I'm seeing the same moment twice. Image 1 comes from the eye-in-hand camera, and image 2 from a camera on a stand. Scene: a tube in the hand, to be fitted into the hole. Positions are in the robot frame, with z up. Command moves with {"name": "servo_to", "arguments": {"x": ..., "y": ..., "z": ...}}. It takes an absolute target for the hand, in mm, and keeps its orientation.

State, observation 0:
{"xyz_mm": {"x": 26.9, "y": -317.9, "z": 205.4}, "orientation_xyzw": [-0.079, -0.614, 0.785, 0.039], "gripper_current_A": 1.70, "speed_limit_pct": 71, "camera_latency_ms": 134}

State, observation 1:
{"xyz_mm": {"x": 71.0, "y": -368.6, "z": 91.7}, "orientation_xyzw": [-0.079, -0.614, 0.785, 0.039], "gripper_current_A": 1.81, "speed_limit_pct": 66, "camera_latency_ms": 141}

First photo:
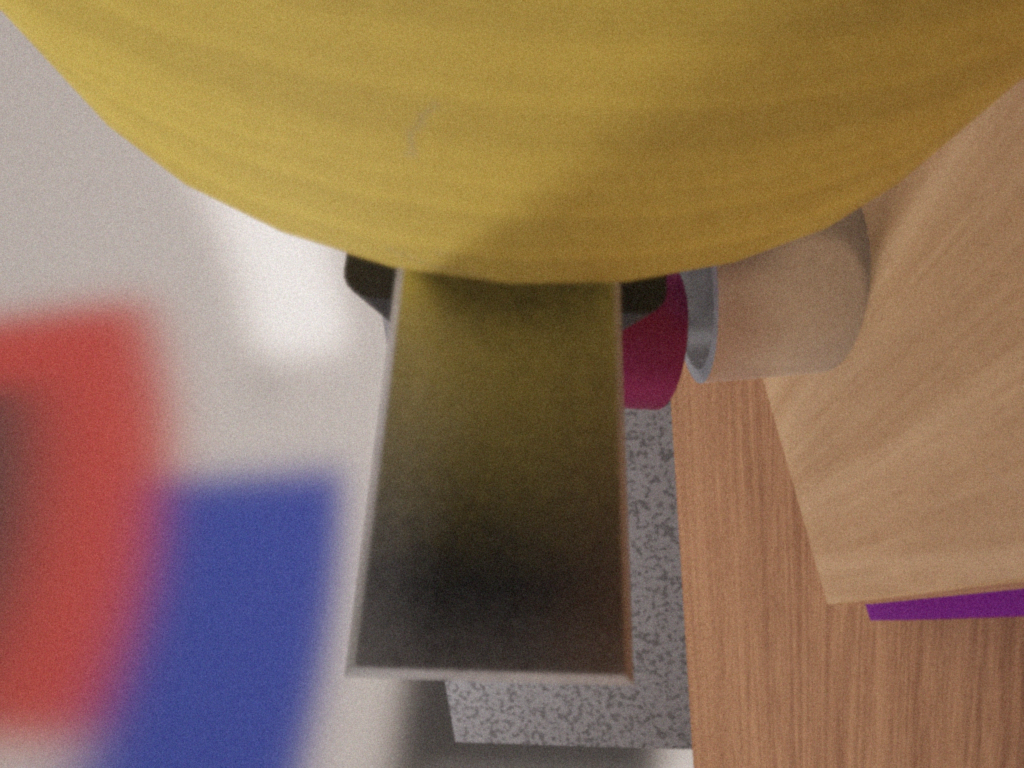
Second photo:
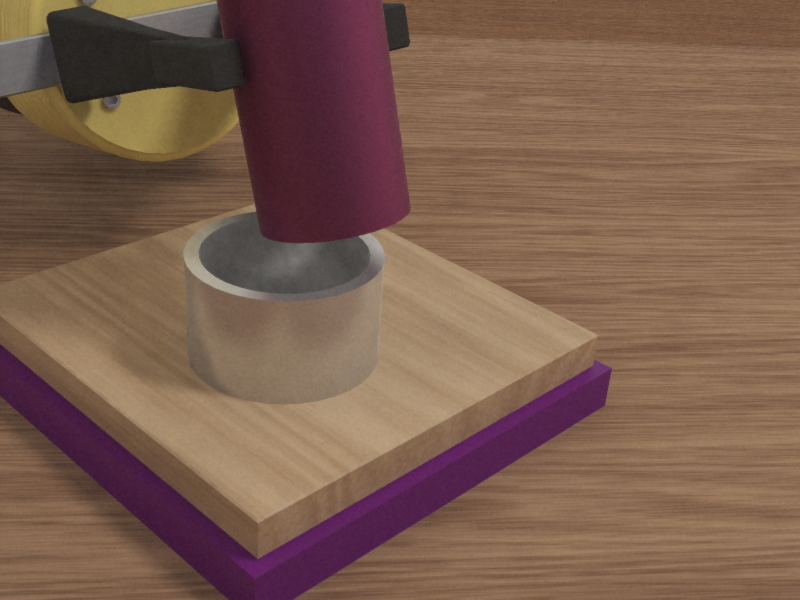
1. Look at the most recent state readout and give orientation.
[-0.079, -0.614, 0.785, 0.039]
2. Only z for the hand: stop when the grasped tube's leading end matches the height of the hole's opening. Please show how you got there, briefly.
Now at {"x": 71.0, "y": -368.6, "z": 91.7}
Move by {"x": 0.0, "y": 0.0, "z": -8.0}
x: 71.0 + 0.0 = 71.0
y: -368.6 + 0.0 = -368.6
z: 91.7 - 8.0 = 83.7
Answer: {"name": "servo_to", "arguments": {"x": 71.0, "y": -368.6, "z": 83.7}}
